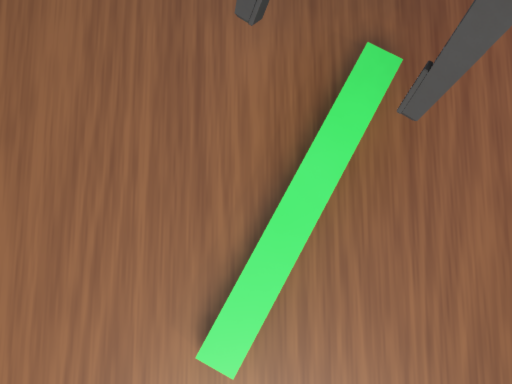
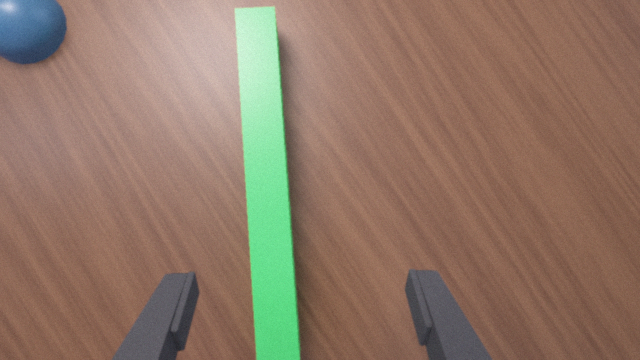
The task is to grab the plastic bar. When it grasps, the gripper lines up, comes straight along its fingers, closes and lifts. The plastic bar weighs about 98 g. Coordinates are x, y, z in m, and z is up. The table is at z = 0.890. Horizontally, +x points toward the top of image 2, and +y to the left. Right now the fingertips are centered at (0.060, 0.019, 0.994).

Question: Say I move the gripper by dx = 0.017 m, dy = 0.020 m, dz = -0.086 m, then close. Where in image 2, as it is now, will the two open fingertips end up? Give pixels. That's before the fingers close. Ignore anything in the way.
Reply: (203, 222) and (326, 221)

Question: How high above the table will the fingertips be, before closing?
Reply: 0.017 m

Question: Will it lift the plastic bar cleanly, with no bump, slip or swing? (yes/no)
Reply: yes
